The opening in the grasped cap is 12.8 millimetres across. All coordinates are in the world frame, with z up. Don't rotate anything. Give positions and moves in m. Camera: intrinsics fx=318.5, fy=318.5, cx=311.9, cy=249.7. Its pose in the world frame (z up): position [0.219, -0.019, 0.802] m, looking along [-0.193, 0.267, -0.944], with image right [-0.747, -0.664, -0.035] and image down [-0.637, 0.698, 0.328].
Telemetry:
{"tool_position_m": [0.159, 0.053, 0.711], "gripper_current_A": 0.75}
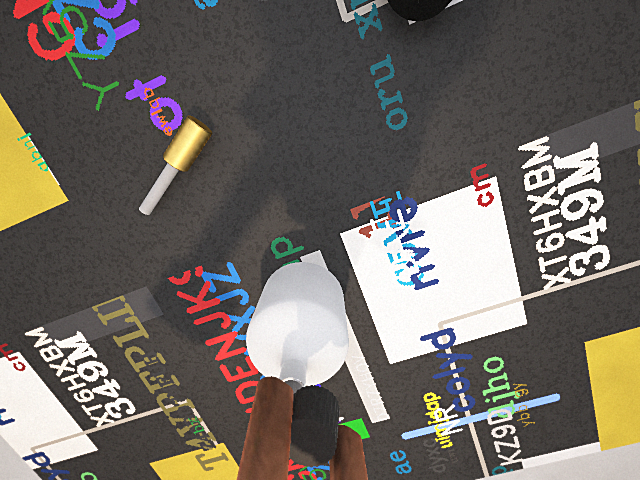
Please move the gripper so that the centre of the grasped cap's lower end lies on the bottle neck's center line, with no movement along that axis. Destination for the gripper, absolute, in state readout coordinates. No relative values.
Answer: [0.166, 0.061, 0.711]
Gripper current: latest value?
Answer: 0.75 A
